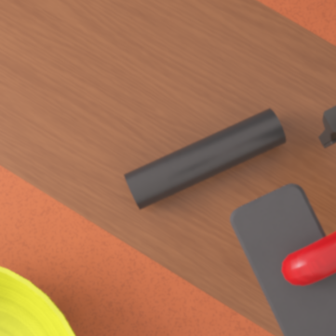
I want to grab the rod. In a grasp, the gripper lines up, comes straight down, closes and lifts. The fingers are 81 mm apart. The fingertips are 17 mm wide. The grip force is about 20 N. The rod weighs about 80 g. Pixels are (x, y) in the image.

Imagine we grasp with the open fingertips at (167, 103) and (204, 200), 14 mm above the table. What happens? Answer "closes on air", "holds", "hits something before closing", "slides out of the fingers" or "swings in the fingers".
holds
